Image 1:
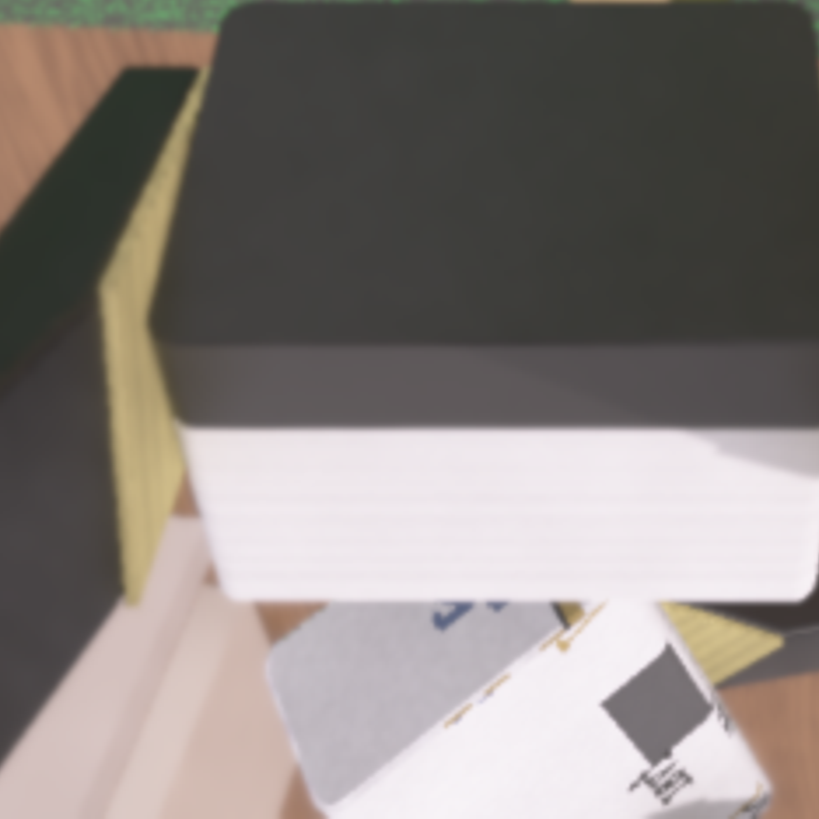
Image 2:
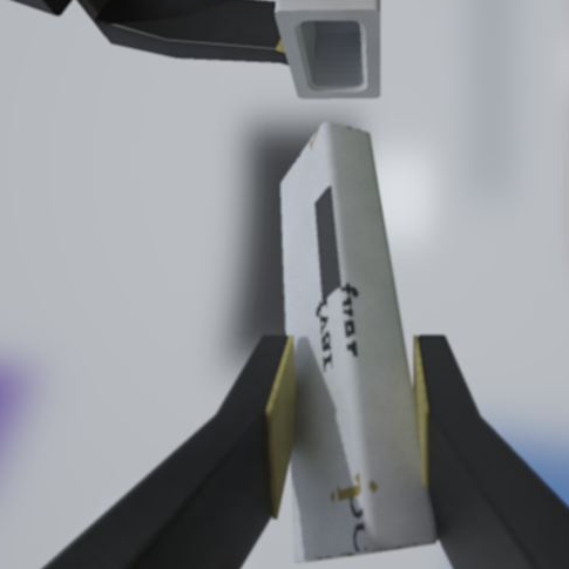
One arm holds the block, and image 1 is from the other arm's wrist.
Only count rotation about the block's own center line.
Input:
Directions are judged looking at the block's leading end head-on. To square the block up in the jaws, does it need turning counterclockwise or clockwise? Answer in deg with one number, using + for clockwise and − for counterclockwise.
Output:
30
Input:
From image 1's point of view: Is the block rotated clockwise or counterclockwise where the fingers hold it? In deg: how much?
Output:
Counterclockwise, 30 degrees
